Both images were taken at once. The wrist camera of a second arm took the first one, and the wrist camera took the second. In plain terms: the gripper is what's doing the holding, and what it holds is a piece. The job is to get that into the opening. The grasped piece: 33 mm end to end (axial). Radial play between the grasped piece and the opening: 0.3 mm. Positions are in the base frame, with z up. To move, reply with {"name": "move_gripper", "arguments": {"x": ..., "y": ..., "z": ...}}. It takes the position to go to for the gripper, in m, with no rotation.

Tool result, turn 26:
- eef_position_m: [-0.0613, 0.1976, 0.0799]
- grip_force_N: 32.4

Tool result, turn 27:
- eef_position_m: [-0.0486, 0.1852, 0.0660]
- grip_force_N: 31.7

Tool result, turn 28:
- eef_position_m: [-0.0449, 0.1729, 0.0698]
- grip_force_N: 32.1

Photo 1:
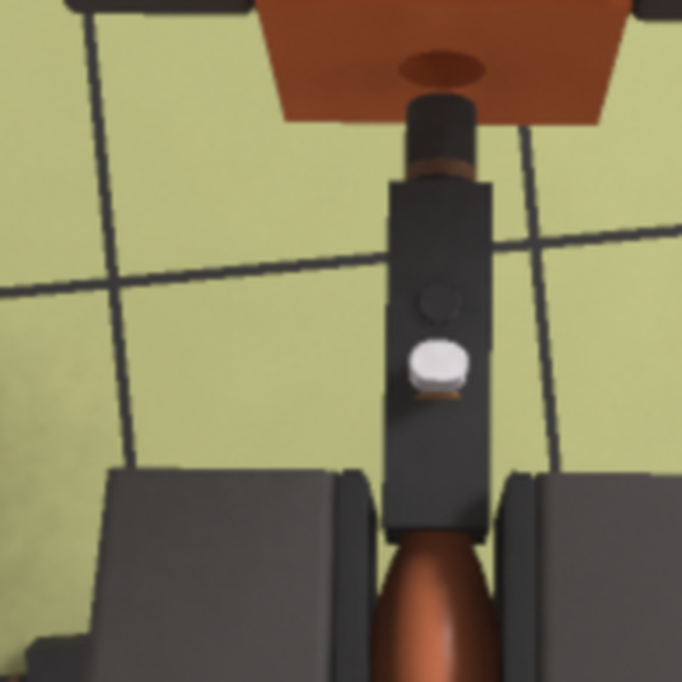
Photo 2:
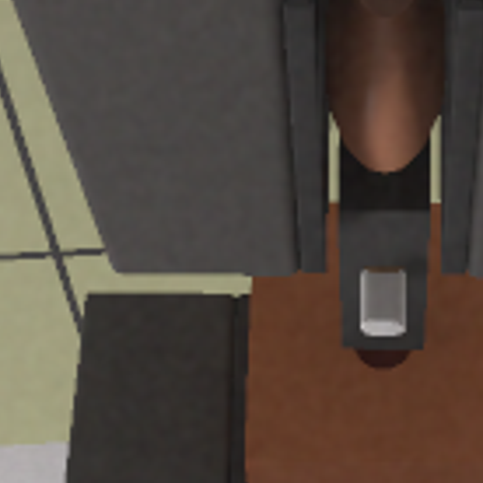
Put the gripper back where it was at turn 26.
{"name": "move_gripper", "arguments": {"x": -0.0613, "y": 0.1976, "z": 0.0799}}
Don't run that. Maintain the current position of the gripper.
{"name": "move_gripper", "arguments": {"x": -0.0449, "y": 0.1729, "z": 0.0698}}
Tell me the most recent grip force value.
32.1 N
